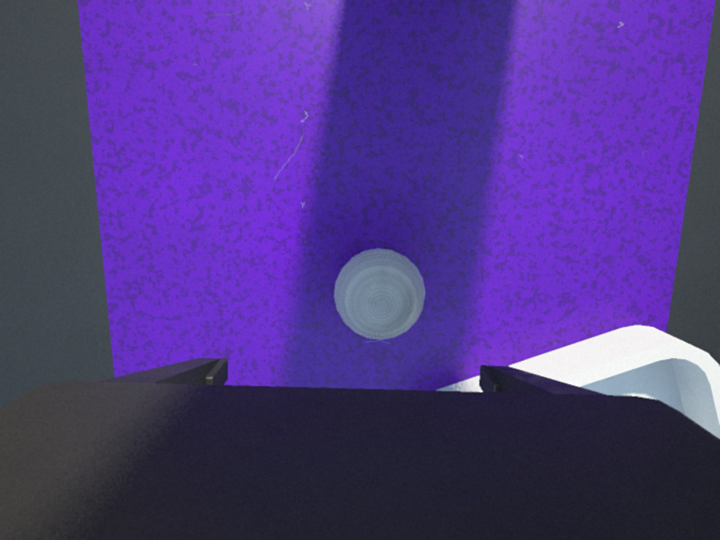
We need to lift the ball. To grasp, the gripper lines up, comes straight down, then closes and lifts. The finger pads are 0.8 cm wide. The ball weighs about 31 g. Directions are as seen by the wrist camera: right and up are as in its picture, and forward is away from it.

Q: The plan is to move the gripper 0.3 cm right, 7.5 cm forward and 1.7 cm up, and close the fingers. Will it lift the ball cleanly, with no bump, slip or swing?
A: Yes.

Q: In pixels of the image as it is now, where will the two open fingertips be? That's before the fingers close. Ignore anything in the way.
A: (278, 302) and (444, 307)

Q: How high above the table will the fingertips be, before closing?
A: 2.2 cm
